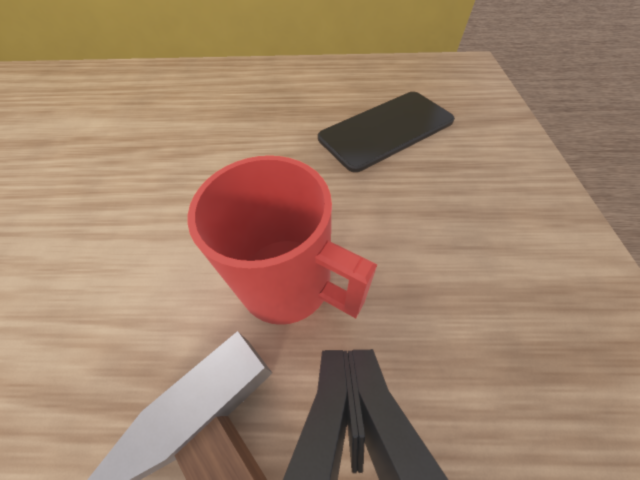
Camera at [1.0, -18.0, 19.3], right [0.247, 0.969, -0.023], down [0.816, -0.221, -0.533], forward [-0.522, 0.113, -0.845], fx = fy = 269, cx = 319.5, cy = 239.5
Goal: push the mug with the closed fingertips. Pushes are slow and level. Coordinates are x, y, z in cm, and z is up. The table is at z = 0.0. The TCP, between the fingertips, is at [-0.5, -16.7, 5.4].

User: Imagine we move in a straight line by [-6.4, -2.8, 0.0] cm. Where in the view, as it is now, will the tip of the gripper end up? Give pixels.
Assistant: [267, 262]

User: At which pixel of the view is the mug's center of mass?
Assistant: [284, 258]

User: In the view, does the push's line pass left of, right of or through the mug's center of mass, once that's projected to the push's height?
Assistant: Left of it

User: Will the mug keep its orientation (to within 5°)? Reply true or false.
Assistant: false

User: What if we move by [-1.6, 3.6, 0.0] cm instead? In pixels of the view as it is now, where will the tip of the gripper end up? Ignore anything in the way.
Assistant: [404, 314]
